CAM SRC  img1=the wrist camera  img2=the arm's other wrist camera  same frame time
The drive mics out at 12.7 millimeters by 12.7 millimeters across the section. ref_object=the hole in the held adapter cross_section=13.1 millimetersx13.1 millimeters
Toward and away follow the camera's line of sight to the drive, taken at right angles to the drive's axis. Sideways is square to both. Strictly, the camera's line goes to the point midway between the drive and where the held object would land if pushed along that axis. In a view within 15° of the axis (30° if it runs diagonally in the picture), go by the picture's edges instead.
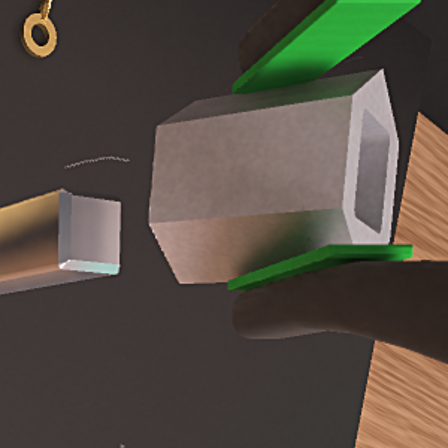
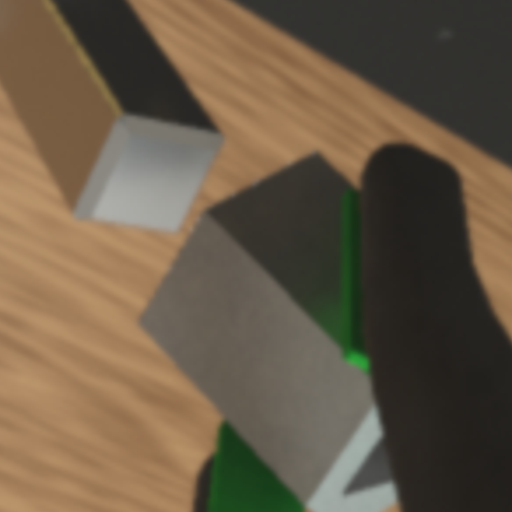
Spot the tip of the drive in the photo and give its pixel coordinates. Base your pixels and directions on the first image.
[95, 230]

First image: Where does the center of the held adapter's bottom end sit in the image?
[185, 192]

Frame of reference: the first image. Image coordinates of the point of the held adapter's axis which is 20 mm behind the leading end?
[337, 177]

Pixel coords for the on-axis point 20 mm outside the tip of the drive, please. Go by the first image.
[195, 206]

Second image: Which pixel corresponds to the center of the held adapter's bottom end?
[247, 258]

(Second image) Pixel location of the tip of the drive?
[154, 184]

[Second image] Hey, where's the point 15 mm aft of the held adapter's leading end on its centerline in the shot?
[351, 364]

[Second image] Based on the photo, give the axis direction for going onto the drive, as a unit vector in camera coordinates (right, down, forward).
[-0.43, -0.58, 0.69]

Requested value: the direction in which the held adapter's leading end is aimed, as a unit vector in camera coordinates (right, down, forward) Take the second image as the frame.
[-0.65, -0.63, 0.42]

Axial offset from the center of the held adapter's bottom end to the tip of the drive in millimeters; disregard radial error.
16.1 mm

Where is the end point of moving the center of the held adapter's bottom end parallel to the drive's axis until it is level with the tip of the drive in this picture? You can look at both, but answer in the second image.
[185, 164]

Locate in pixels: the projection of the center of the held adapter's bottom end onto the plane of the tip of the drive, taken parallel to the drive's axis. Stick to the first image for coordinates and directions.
[107, 213]

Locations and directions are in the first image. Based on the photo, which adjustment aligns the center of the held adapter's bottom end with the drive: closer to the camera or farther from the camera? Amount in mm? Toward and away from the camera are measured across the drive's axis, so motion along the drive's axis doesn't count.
Closer, 3.0 mm

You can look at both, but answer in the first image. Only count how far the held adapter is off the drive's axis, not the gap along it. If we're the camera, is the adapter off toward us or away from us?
away from us

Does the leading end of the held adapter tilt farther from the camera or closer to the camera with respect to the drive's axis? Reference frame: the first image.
Closer

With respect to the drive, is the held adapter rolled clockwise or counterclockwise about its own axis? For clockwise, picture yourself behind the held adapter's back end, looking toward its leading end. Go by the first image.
Clockwise

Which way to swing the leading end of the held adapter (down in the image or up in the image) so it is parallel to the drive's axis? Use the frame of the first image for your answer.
Down

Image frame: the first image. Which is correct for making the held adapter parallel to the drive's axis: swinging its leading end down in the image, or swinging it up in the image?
Down

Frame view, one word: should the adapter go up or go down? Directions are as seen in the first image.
down

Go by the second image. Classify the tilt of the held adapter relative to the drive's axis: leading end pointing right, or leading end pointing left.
Left

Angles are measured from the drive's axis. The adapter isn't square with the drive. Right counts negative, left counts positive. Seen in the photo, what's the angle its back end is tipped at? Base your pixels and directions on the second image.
-10.1°
